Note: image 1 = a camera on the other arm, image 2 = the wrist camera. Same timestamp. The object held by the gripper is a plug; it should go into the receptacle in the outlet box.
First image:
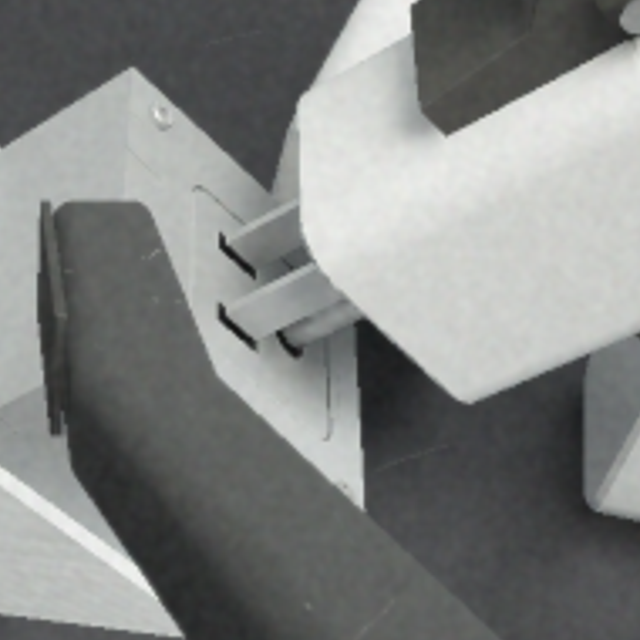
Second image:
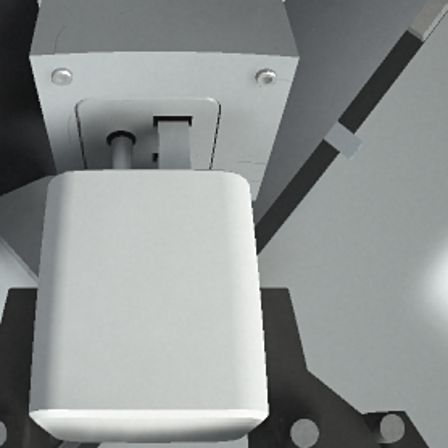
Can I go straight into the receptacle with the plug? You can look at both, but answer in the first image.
Yes. It's lined up and straight, so guide it straight in.
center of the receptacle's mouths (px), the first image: (261, 312)
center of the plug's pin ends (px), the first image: (262, 309)
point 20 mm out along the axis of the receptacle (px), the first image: (390, 247)
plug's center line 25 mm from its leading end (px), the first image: (425, 228)
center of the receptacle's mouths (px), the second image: (148, 139)
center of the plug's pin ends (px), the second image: (148, 141)
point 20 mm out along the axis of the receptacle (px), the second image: (148, 216)
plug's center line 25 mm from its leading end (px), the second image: (148, 240)
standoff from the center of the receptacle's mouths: 0 mm
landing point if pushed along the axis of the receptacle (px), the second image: (148, 140)
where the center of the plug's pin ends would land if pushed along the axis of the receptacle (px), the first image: (261, 310)
